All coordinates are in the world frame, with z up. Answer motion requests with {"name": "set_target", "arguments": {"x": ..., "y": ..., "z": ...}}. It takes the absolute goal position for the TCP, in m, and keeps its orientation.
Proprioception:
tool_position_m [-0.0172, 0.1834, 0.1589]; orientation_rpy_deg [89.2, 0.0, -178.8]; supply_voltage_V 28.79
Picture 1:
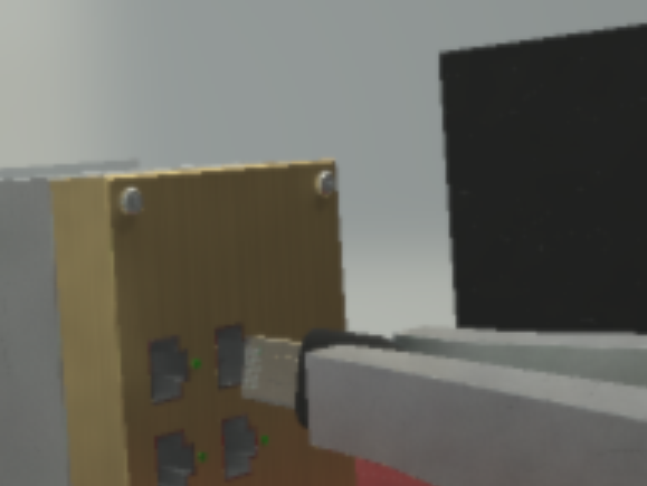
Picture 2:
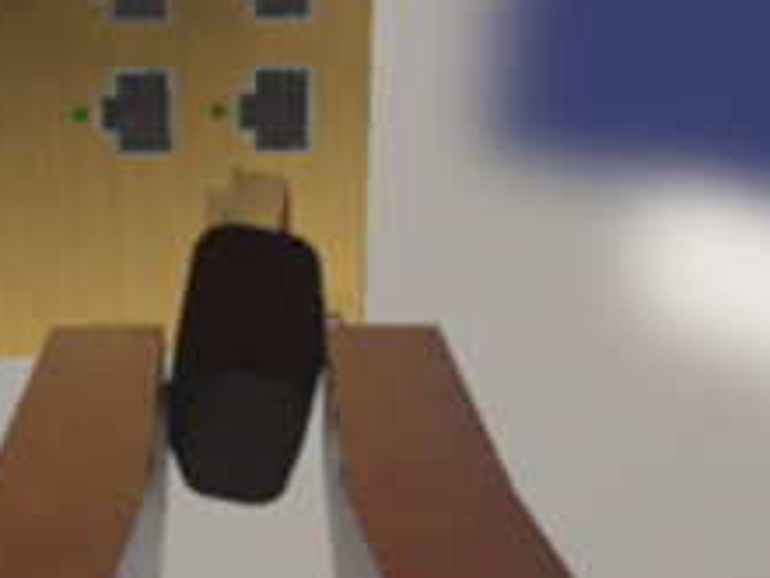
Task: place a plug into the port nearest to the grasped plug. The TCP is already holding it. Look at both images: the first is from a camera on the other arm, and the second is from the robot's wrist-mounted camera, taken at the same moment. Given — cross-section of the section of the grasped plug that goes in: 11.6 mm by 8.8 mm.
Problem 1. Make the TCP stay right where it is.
{"name": "set_target", "arguments": {"x": -0.0172, "y": 0.1834, "z": 0.1589}}
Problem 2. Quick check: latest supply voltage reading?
28.79 V
